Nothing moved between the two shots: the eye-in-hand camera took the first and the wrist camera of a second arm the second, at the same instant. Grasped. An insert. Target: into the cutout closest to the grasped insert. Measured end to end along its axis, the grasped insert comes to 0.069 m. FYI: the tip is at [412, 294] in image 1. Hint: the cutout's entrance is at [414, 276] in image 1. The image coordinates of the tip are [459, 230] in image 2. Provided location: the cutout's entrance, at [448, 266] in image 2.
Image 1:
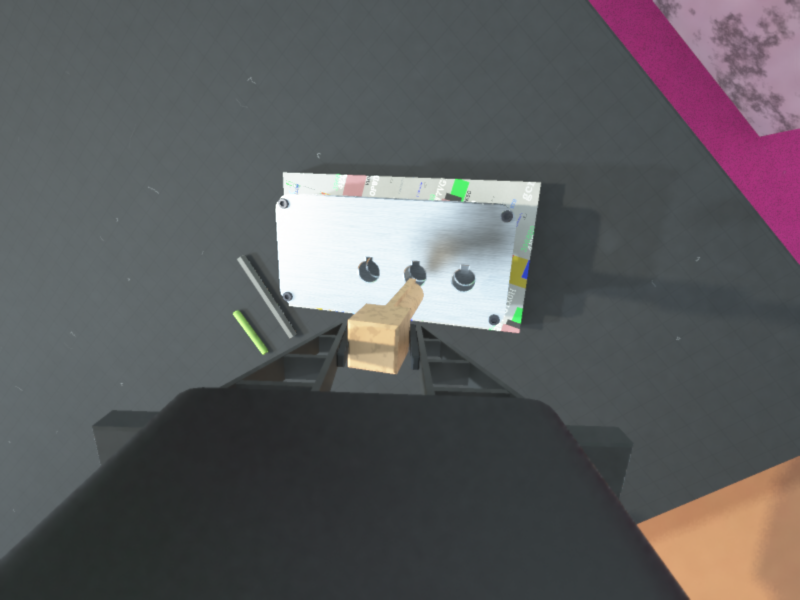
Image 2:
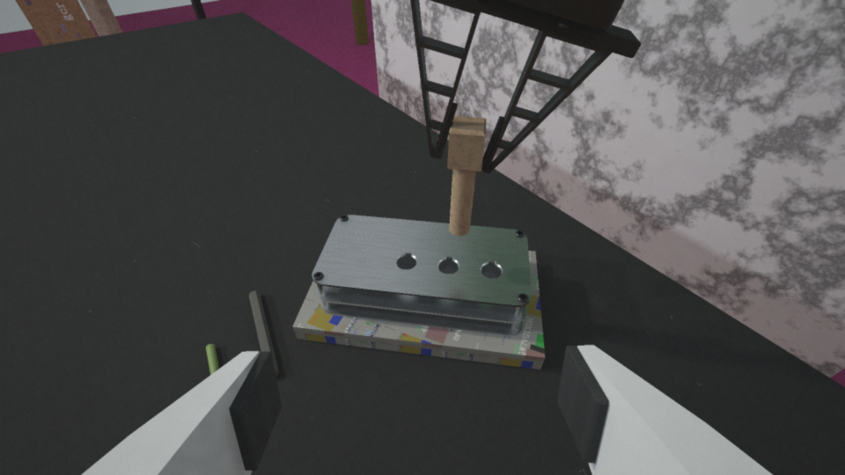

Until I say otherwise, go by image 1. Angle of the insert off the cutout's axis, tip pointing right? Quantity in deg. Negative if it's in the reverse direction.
0

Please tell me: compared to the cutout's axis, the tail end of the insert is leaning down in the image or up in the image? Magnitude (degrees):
0°
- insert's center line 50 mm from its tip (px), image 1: [386, 328]
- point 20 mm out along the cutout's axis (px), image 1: [407, 284]
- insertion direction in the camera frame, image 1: [0.23, -0.27, 0.93]
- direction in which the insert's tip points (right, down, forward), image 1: [0.22, -0.27, 0.94]
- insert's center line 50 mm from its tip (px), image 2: [465, 158]
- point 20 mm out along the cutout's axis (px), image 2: [449, 244]
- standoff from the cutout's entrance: 34.0 mm
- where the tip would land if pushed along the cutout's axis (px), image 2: [456, 268]
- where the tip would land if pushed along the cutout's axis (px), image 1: [423, 279]
